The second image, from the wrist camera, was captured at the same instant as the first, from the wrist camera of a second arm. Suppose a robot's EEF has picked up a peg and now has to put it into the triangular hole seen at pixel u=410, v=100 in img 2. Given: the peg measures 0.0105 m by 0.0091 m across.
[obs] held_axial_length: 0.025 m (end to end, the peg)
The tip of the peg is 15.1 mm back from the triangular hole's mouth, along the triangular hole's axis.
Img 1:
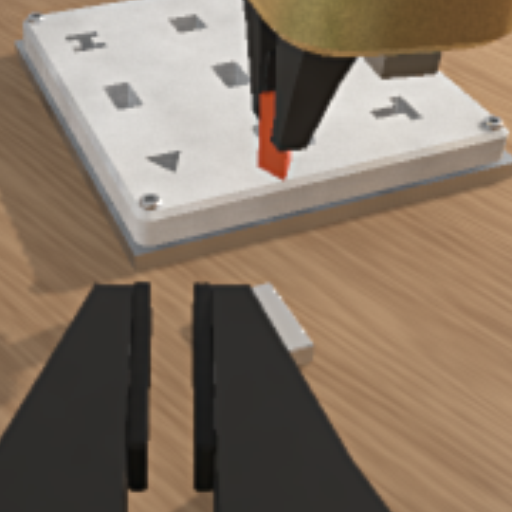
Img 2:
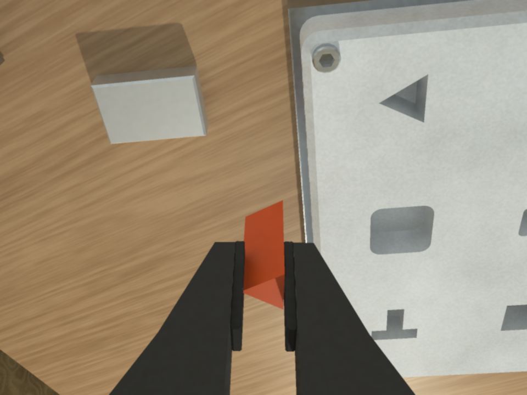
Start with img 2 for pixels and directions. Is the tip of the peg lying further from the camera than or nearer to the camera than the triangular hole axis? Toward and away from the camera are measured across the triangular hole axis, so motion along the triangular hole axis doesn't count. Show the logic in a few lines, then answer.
Img 2: tip at (269, 217), triangular hole at (410, 100)
Img 1: tip at (277, 169), triangular hole at (166, 160)
Let g be the gap along the axis, d the offset away from img 2's camera, and s the offset to the right in img 2
s ≈ -38.1 mm
In img 2 it looks 11.9 mm out along the axis: 0.51 g + 0.83 d + 0.24 s = 11.9
In img 1 it looks -2.4 mm out along the axis: 0.82 g + 0.28 d + 0.5 s = -2.4
Solving: g = 14.7 mm, d = 16.3 mm
So: Further
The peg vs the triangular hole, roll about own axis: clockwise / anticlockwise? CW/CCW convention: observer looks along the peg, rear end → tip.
Clockwise
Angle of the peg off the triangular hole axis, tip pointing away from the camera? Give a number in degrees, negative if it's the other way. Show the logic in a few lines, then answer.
If it were straight, the peg would be seen about 40° from end-on
It's seen about 38° from end-on
Its rear end leans 40 - 38 = 2° nearer to the camera, so its tip points further from the camera
So: 2
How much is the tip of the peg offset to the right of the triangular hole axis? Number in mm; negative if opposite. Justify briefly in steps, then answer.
Tip at (269, 217), triangular hole at (410, 100)
Gap along the axis ≈ 15.1 mm
Pushed straight in, it lands at (270, 181)
Its miss has a component of 151.5 px to the left
Scale that way ≈ 3.98 px/mm
Offset = 151.5 / 3.98 = 38.1 mm
So: -38.1
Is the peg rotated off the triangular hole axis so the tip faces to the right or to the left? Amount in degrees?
0 degrees
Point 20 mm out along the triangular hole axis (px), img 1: (167, 107)
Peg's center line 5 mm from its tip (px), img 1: (278, 155)
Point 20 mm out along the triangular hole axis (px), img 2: (429, 145)
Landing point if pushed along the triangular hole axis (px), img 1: (273, 210)
